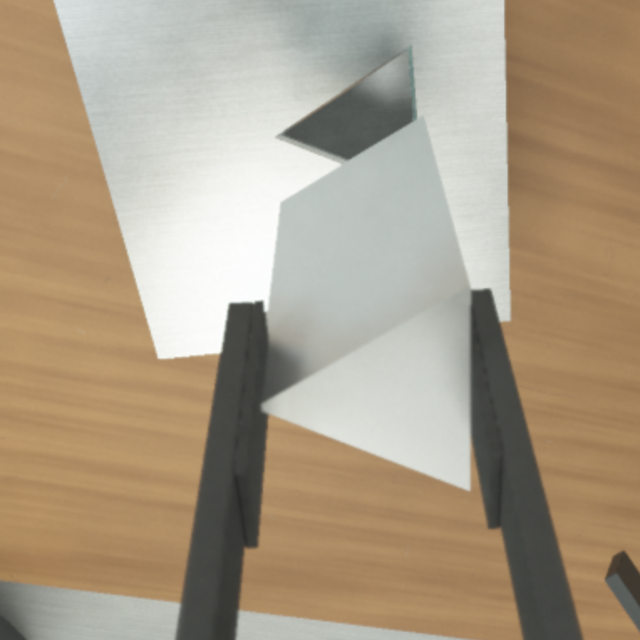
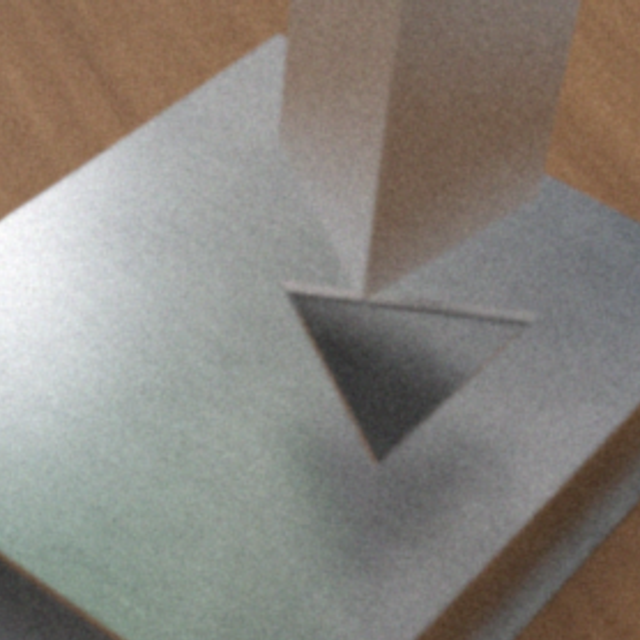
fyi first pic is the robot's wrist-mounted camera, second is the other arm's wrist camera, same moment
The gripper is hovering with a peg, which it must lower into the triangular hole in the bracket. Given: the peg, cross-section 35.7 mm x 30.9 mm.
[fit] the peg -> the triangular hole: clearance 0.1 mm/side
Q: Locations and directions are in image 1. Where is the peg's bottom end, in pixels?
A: (377, 197)

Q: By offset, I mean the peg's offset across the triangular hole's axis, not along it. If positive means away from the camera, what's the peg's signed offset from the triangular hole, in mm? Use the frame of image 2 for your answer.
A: -2 mm

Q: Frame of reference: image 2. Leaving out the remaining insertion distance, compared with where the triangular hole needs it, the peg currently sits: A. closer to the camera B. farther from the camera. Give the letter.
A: A

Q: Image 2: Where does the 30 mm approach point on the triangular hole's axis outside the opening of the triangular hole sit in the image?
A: (407, 186)

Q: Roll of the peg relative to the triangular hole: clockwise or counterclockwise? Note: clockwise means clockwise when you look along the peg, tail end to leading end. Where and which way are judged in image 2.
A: clockwise

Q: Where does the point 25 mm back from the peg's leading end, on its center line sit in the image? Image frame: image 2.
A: (419, 32)

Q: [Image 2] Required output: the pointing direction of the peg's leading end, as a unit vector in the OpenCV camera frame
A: [-0.15, 0.69, 0.71]

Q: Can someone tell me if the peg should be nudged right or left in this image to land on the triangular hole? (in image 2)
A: It should be nudged right.

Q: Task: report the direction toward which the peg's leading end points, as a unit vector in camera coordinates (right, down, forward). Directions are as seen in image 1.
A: [-0.13, -0.47, 0.88]

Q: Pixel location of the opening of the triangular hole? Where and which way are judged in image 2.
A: (398, 351)

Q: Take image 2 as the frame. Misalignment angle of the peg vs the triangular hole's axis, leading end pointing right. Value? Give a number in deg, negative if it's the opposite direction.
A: -5

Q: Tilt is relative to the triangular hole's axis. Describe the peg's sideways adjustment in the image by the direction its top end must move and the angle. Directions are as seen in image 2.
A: Left, 5°

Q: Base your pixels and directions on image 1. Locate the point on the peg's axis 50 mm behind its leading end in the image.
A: (389, 307)

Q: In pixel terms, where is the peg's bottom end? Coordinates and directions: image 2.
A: (393, 209)

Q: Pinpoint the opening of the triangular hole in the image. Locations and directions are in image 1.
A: (370, 128)

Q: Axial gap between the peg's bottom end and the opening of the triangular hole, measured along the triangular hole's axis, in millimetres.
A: 28 mm

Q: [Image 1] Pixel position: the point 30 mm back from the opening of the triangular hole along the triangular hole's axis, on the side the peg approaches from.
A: (376, 191)

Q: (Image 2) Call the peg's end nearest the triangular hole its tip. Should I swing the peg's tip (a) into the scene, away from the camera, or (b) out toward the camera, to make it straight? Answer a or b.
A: a

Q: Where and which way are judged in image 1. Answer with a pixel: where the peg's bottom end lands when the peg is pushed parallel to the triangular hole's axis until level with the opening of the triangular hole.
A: (371, 139)

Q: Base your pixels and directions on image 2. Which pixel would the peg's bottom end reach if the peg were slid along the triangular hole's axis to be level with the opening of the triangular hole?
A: (386, 361)
